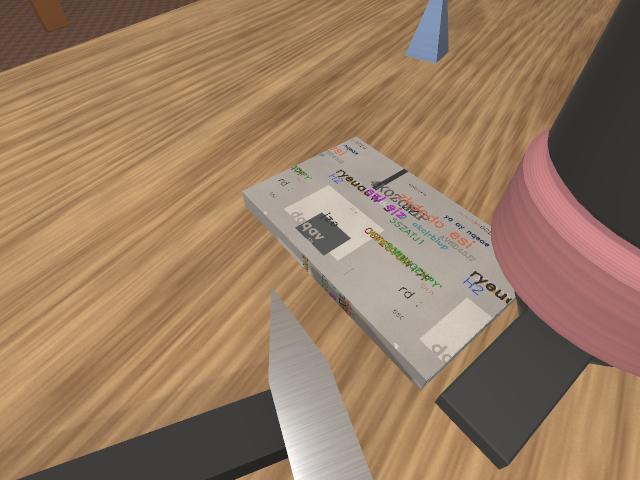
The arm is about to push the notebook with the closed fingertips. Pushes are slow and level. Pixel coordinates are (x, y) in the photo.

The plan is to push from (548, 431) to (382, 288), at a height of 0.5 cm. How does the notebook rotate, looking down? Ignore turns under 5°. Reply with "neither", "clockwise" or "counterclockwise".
clockwise
